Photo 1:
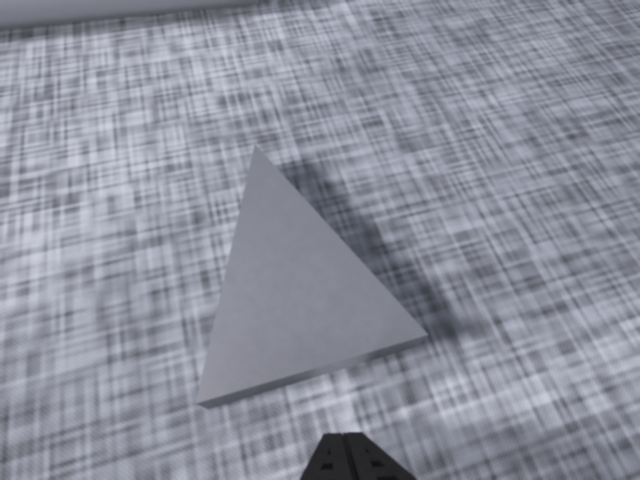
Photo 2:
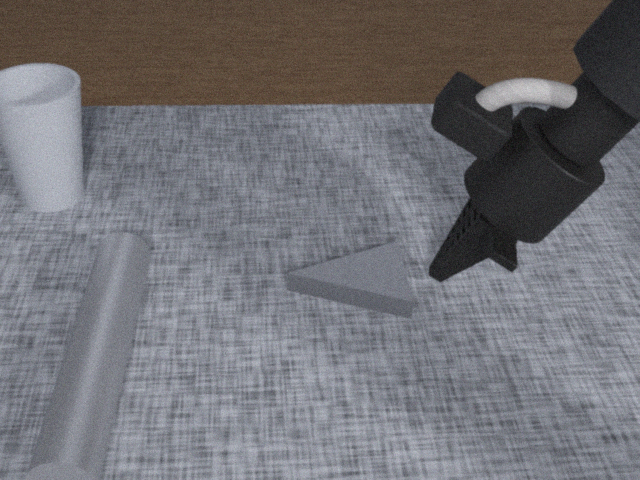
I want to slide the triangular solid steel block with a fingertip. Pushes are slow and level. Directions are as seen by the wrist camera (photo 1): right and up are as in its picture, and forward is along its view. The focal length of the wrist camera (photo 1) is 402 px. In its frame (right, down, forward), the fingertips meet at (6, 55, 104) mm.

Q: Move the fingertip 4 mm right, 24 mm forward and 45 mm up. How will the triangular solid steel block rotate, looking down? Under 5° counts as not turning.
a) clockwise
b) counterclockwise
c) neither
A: b

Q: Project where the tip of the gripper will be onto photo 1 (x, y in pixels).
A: (349, 269)

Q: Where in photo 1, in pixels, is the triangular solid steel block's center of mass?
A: (293, 287)

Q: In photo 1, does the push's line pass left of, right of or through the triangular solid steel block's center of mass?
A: Right of it

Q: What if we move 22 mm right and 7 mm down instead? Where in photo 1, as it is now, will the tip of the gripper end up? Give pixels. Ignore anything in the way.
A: (429, 477)
